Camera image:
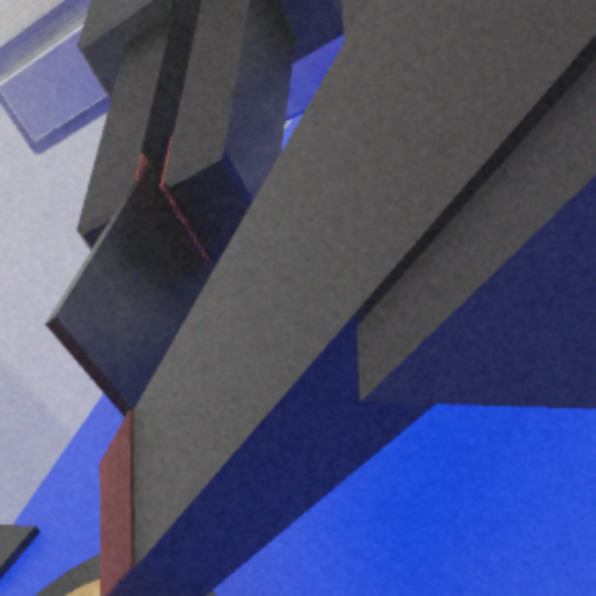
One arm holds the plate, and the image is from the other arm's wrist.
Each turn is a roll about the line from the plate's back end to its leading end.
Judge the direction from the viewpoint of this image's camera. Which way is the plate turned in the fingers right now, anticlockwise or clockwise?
anticlockwise
